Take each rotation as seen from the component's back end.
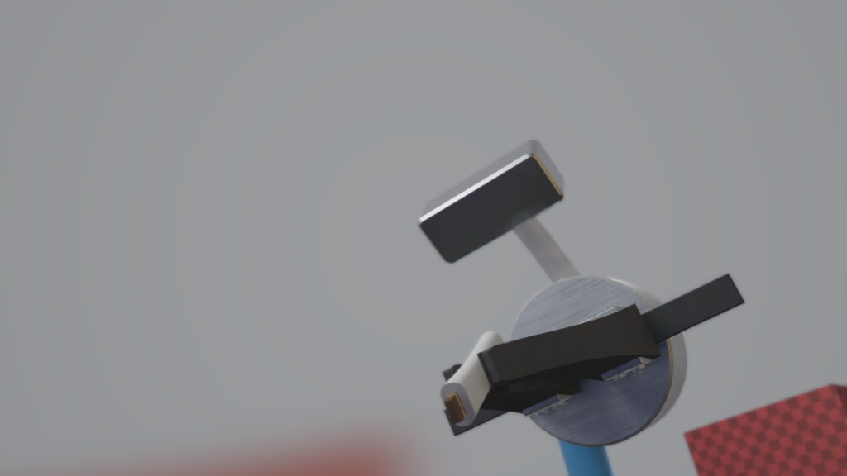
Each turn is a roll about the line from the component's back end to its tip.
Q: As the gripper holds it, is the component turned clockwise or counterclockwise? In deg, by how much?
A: 8° counterclockwise

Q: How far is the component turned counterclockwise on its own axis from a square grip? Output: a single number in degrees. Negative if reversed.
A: 8
